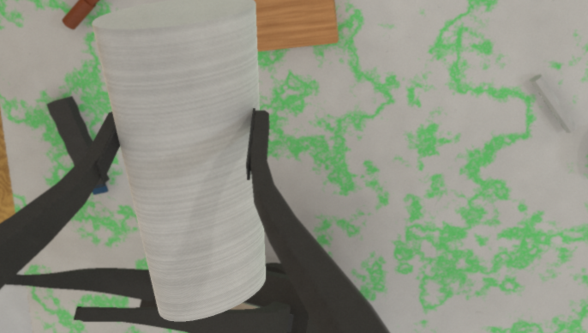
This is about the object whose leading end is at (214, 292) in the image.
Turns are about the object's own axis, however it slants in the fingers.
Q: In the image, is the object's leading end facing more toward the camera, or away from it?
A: away
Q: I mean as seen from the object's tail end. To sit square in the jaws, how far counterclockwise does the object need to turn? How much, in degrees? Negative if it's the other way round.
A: -26
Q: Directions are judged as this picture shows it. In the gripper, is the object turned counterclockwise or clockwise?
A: counterclockwise
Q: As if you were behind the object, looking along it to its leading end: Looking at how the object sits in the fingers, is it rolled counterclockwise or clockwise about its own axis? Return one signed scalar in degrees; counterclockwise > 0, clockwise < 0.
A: 26
